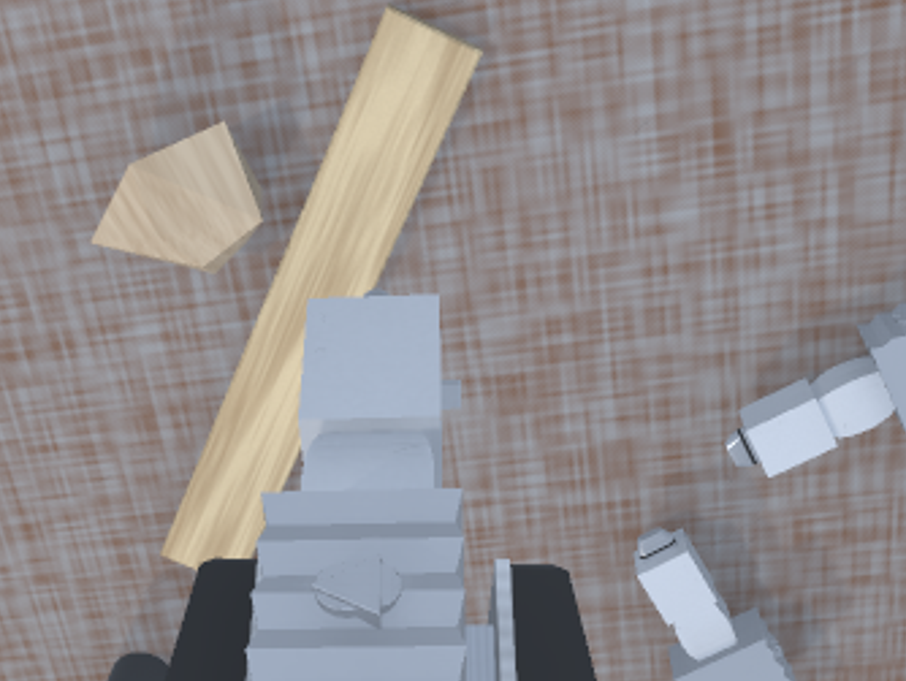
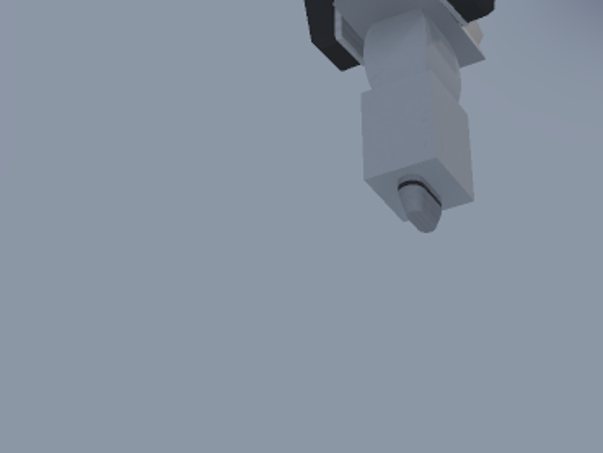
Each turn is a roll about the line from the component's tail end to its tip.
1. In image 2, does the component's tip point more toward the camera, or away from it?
Toward
